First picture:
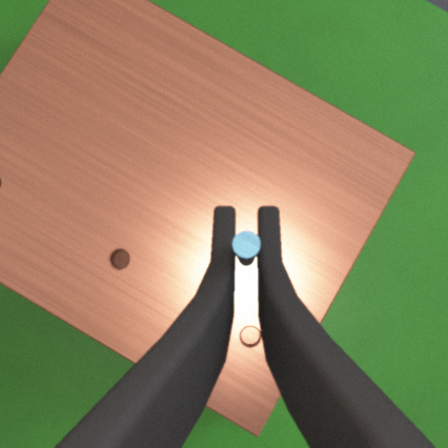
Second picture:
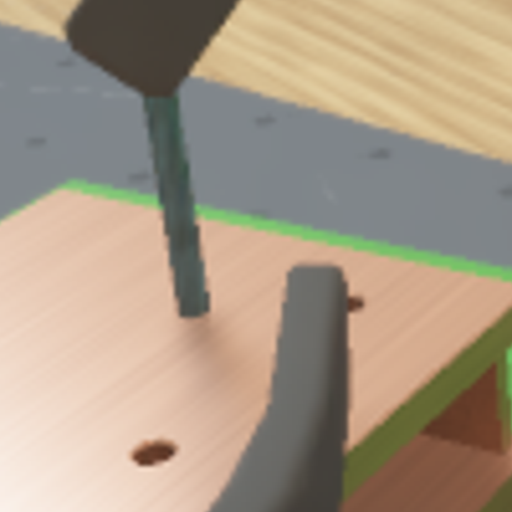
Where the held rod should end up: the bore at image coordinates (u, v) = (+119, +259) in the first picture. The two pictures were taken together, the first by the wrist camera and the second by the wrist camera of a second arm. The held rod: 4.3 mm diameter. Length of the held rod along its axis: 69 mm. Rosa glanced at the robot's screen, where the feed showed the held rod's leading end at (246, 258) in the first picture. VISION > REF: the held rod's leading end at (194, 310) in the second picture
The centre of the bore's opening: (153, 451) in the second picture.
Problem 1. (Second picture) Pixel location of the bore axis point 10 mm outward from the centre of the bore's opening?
(140, 375)

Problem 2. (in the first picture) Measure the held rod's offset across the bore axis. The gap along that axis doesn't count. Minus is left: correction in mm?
-32.0 mm

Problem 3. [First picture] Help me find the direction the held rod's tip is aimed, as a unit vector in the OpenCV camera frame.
[-0.03, 0.14, 0.99]

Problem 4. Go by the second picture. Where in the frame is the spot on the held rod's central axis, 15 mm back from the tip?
(177, 205)

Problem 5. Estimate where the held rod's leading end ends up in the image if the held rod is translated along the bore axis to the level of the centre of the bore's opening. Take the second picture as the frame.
(195, 316)

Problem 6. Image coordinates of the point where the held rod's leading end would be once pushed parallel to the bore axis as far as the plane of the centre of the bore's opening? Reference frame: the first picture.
(246, 258)

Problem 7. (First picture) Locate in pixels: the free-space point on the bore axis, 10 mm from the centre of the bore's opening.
(111, 257)

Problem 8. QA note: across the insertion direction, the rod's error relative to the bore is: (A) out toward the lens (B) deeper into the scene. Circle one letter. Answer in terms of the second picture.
B
